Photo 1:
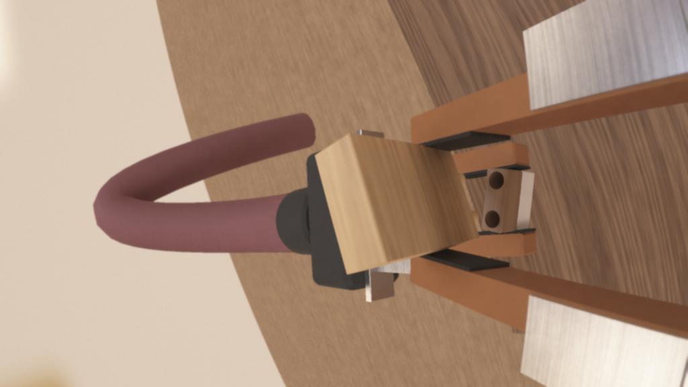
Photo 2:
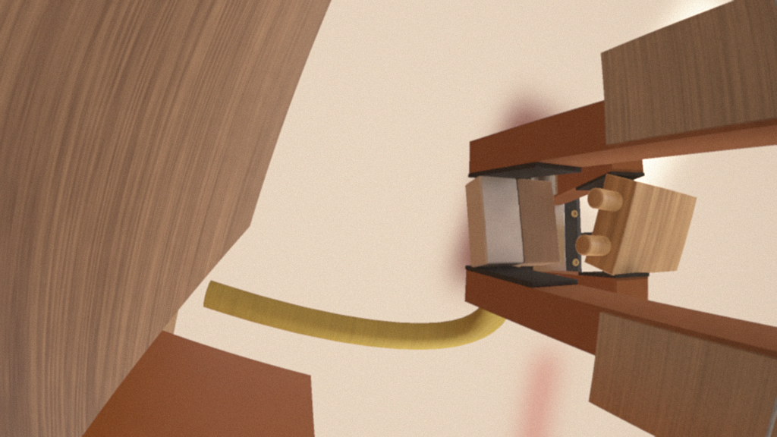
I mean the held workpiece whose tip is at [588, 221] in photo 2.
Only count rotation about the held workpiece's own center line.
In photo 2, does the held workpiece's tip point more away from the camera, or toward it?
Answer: Toward
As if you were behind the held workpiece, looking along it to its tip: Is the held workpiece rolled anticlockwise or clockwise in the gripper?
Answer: Anticlockwise
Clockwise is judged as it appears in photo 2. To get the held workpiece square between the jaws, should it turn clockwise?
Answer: No
